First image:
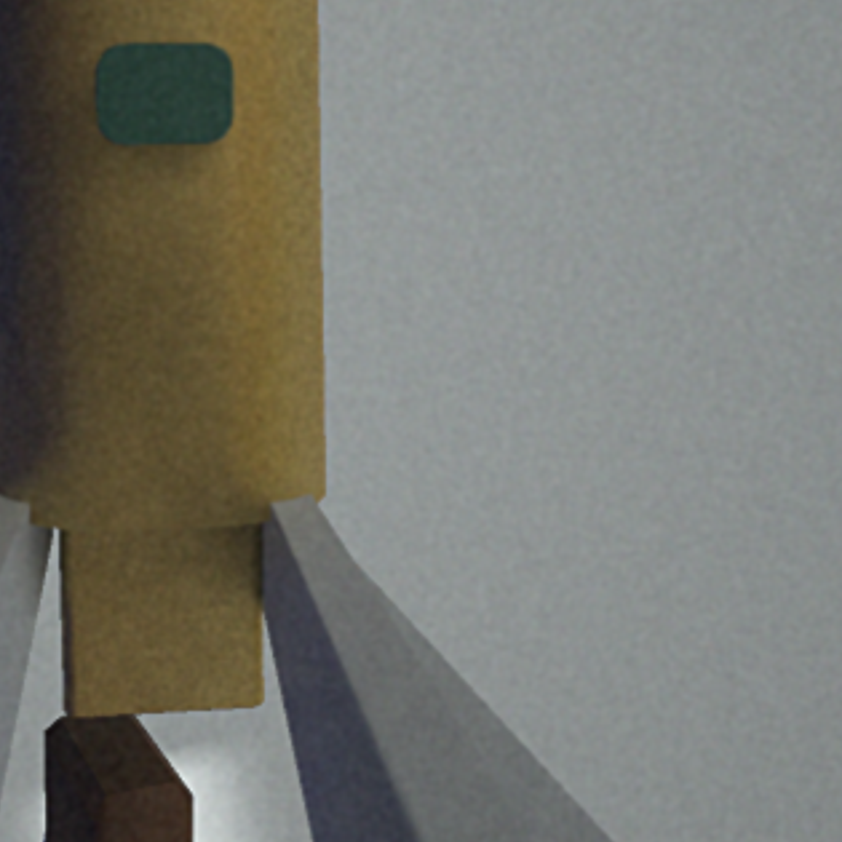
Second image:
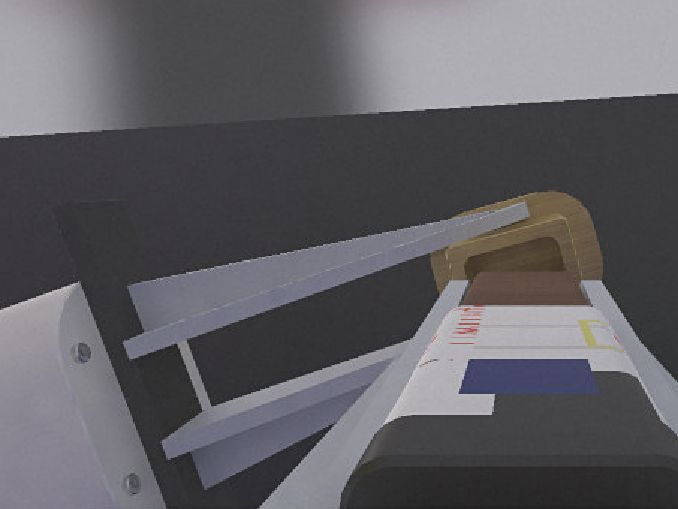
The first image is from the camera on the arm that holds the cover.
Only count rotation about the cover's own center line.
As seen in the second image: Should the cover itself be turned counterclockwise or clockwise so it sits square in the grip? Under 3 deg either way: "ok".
counterclockwise

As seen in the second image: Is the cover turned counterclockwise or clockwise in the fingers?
clockwise

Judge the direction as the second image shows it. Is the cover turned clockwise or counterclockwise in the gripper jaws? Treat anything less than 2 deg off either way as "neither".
clockwise
